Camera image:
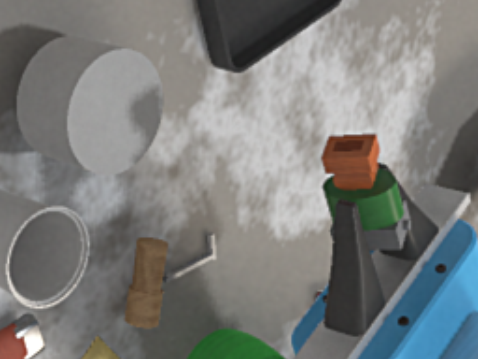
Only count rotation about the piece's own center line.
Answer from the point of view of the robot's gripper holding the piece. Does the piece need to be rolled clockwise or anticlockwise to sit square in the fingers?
Anticlockwise

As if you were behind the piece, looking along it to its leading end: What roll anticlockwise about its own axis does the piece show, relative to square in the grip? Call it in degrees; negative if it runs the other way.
-18

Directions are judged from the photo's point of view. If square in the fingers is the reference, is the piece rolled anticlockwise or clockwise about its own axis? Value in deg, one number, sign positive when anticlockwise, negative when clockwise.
18
